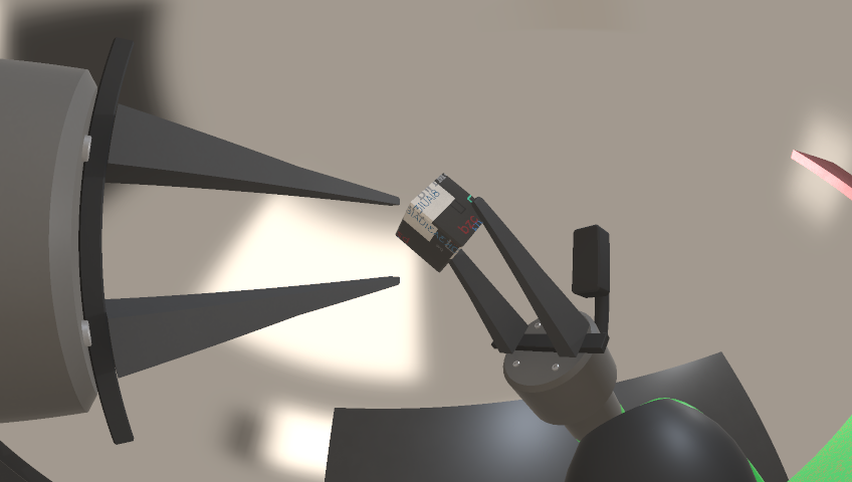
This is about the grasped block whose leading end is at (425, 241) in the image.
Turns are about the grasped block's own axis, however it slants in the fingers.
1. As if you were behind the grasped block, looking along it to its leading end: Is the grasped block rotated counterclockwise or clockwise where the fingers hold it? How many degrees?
Clockwise, 22°
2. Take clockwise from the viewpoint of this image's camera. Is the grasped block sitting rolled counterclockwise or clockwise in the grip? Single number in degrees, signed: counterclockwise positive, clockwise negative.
22
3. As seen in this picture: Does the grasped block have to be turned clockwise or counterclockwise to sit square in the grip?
Clockwise
